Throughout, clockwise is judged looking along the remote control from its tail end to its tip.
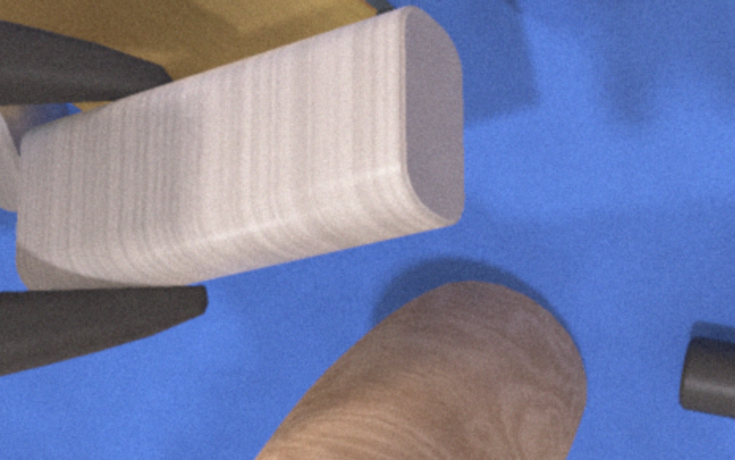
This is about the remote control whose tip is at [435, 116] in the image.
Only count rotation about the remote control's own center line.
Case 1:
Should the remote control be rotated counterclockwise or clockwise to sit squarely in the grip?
Clockwise

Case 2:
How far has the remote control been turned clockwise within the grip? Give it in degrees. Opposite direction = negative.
-11.8
